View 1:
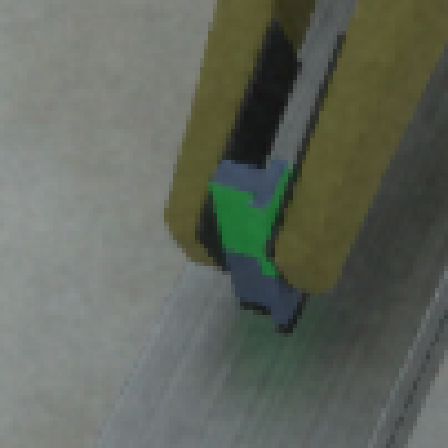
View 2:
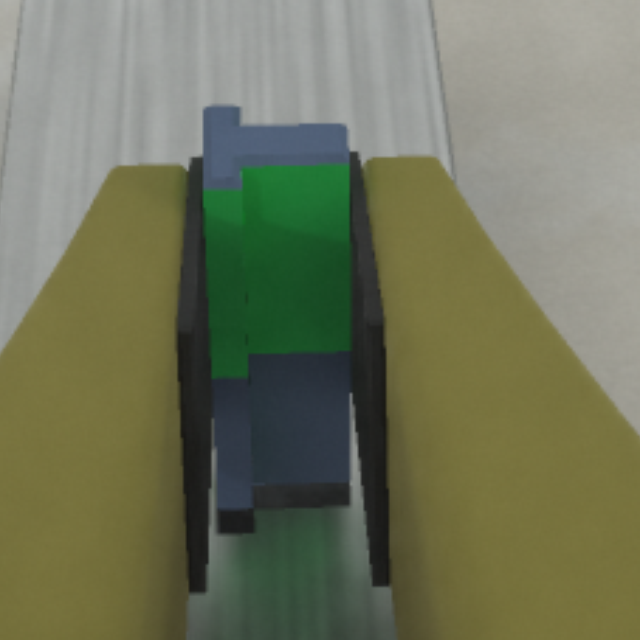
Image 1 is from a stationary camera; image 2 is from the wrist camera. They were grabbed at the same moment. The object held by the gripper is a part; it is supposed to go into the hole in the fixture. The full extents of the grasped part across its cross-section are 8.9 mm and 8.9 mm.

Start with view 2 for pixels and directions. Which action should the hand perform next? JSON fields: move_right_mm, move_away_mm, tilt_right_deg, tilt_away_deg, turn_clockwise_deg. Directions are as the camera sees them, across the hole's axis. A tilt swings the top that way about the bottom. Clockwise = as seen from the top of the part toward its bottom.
{"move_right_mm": -0.1, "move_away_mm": 0.0, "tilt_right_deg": 0, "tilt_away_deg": 0, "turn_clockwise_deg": 0}
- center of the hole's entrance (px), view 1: [272, 302]
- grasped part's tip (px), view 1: [270, 295]
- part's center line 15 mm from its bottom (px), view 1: [256, 230]
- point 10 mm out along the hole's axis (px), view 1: [263, 260]
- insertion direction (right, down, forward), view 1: [0.09, 0.60, 0.79]
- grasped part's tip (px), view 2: [283, 468]
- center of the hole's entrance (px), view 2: [282, 486]
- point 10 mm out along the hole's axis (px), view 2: [279, 373]
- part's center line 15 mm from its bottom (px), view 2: [279, 293]
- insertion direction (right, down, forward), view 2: [0.00, 0.79, 0.61]
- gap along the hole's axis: 1.6 mm
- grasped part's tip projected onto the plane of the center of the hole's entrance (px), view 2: [284, 486]
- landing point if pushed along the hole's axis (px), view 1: [271, 302]
